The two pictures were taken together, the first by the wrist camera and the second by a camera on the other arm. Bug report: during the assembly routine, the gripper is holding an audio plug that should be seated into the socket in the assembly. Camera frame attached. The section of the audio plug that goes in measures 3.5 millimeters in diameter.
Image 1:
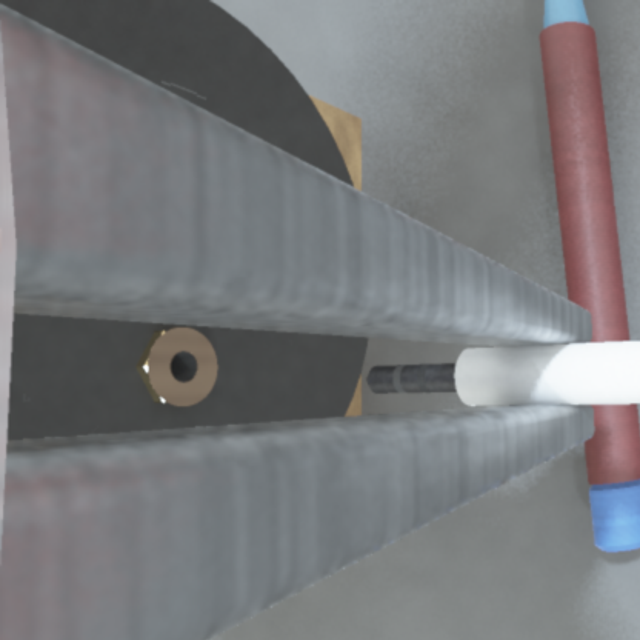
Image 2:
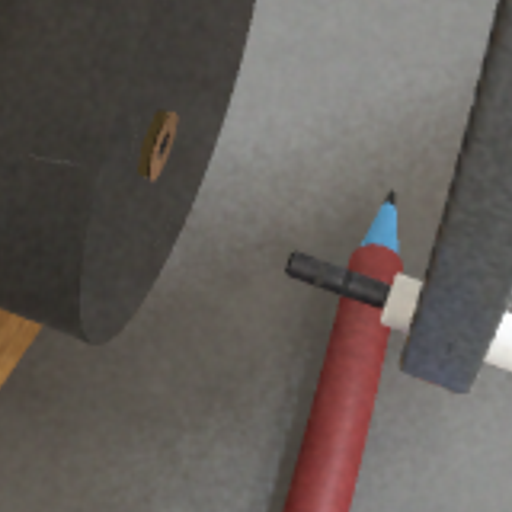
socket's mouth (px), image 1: (183, 366)
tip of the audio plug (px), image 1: (373, 379)
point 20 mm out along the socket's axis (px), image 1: (317, 365)
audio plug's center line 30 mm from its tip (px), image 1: (594, 373)
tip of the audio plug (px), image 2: (288, 262)
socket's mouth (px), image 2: (163, 146)
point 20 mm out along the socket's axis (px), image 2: (307, 196)
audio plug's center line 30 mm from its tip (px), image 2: (503, 339)
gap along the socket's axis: 20 mm
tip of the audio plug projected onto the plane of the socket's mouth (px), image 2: (148, 211)
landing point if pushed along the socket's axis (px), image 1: (248, 380)
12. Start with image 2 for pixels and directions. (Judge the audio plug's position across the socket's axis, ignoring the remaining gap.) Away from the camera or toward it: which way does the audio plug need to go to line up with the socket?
toward
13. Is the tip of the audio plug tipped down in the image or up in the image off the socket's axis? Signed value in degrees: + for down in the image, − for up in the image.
0.7
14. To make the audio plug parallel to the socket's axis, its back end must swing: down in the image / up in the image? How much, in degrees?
down, 0.7 degrees
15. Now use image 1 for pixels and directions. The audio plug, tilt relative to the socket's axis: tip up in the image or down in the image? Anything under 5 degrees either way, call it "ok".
ok
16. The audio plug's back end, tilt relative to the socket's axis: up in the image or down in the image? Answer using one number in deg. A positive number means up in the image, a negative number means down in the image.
1.1
